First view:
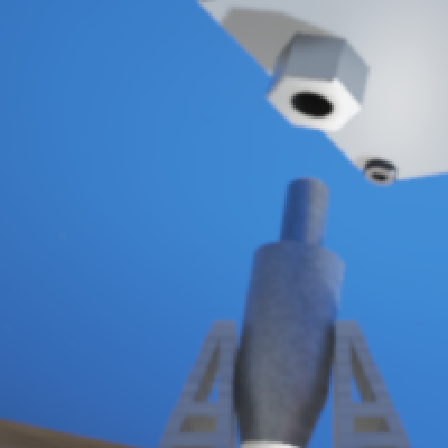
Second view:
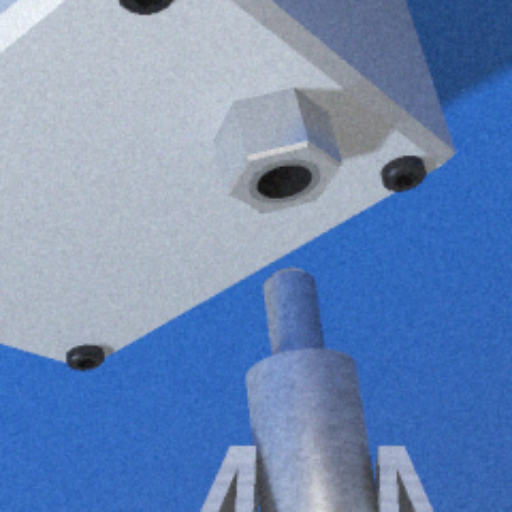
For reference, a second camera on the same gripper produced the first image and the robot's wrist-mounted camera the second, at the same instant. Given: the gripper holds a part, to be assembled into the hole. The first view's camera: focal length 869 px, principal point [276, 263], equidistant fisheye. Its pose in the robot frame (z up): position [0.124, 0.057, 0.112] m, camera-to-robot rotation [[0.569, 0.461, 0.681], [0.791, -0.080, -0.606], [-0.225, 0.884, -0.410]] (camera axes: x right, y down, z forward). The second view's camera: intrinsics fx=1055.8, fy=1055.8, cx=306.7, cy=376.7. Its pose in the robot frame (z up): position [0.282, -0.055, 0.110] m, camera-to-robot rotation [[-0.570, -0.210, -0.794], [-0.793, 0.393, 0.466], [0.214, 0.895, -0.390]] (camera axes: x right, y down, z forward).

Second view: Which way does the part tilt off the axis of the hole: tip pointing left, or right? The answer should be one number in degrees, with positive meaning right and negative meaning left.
5

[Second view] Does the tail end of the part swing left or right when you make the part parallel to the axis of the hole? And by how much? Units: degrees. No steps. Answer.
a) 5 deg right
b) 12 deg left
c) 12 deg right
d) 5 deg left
a
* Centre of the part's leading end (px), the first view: [308, 184]
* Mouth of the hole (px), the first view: [312, 104]
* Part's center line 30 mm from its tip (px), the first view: [277, 411]
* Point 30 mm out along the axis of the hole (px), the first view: [260, 306]
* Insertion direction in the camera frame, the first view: [0.22, -0.88, 0.41]
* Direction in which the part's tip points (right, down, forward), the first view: [0.13, -0.90, 0.41]
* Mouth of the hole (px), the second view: [284, 181]
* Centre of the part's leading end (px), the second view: [288, 277]
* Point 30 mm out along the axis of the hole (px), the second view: [347, 432]
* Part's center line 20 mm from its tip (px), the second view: [312, 457]
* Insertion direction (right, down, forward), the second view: [-0.21, -0.90, 0.39]
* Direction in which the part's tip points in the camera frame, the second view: [-0.12, -0.91, 0.40]
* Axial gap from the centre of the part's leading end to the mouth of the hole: 12.0 mm
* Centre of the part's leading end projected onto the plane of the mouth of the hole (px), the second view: [265, 182]
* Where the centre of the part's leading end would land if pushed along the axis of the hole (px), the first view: [327, 109]
